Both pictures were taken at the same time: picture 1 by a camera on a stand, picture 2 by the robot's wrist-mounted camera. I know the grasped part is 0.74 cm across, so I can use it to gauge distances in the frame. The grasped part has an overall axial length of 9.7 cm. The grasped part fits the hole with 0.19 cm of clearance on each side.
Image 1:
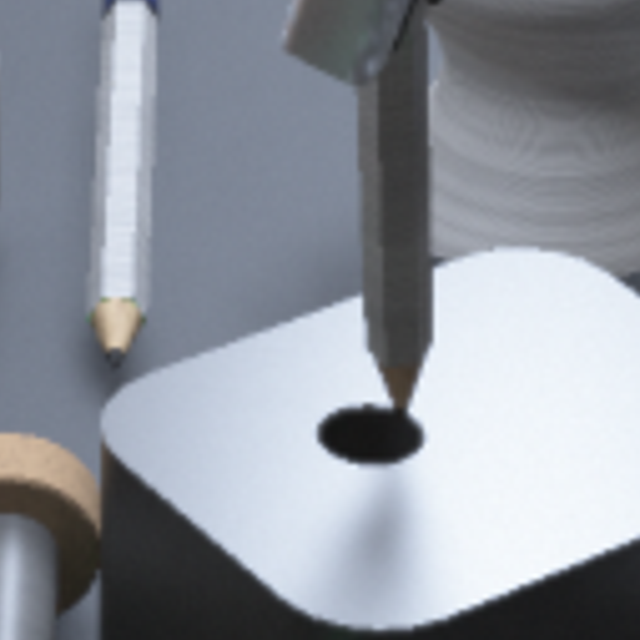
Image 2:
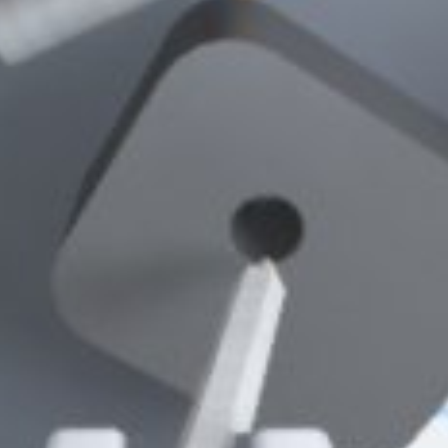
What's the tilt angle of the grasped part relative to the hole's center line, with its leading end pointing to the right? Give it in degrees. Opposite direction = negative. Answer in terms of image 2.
8.5

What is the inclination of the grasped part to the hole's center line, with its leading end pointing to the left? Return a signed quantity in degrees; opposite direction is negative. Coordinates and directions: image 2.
-8.5

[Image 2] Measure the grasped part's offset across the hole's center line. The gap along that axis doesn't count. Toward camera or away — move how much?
3.4 mm toward the camera.

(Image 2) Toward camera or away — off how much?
3.4 mm away from the camera.

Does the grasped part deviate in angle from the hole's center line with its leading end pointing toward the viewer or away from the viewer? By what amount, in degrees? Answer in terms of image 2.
0.9° away

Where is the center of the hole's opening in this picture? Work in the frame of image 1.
(371, 435)

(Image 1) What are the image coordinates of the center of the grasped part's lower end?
(401, 419)

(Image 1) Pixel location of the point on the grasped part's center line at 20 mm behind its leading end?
(397, 280)

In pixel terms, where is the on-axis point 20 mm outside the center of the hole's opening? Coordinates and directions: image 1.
(377, 281)

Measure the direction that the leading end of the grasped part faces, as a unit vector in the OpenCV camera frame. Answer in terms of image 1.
[0.01, 0.74, 0.67]

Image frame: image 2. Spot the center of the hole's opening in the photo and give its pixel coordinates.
(265, 231)

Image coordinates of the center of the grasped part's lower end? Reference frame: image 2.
(267, 259)

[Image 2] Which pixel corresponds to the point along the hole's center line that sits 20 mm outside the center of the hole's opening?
(269, 286)

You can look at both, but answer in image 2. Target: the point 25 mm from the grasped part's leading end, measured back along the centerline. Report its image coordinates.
(245, 332)

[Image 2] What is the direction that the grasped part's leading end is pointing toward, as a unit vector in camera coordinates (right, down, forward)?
[0.18, -0.49, 0.85]

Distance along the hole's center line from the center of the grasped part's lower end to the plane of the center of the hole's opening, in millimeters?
2.8 mm

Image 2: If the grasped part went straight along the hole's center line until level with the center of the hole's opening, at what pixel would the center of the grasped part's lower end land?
(267, 251)

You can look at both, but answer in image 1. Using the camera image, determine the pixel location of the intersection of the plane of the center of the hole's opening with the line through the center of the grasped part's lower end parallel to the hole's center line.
(400, 440)
